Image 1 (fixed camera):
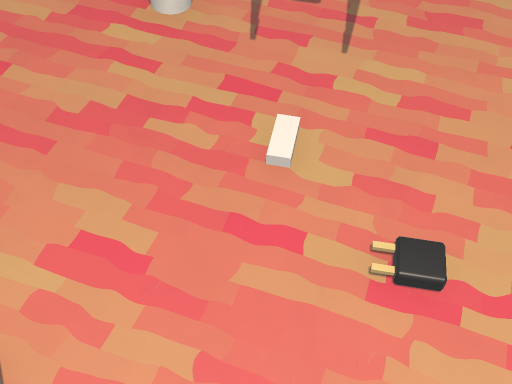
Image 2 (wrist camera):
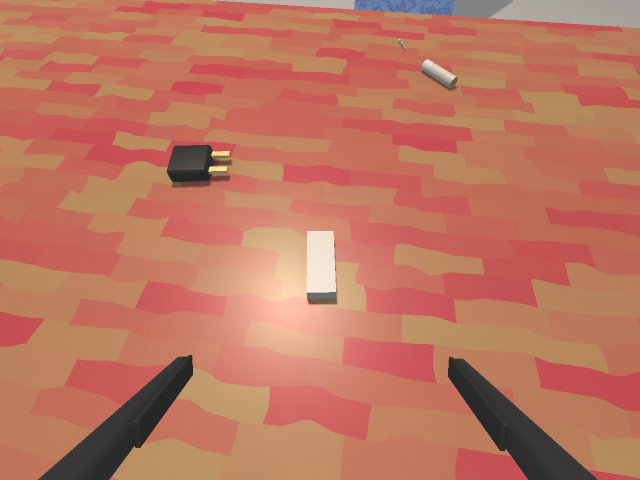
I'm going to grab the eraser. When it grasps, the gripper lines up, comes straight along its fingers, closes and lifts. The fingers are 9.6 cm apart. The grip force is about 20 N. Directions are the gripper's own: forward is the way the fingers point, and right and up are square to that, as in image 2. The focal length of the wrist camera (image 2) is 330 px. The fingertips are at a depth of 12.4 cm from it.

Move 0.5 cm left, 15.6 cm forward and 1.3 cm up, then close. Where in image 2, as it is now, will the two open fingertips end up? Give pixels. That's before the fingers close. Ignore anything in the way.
(257, 256) and (372, 256)

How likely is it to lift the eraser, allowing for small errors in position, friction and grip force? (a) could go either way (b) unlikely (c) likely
c

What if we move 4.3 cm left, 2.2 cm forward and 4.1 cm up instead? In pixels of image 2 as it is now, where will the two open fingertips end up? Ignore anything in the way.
(108, 248) and (332, 249)
